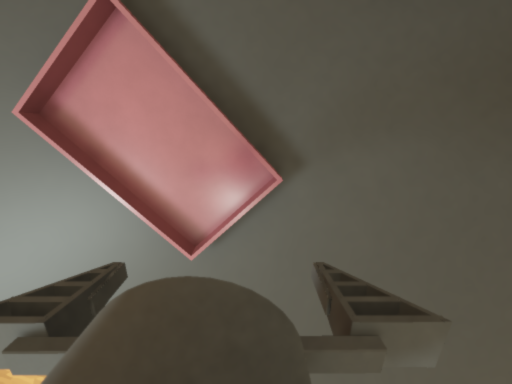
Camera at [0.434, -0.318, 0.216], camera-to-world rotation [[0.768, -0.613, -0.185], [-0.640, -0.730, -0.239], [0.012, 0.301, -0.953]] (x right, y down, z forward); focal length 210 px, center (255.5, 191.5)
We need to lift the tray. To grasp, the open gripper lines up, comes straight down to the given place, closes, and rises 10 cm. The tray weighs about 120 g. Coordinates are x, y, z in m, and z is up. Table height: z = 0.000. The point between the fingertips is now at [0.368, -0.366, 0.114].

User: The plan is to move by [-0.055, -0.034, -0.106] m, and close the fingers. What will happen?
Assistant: A finger catches its edge, and pushes it aside.
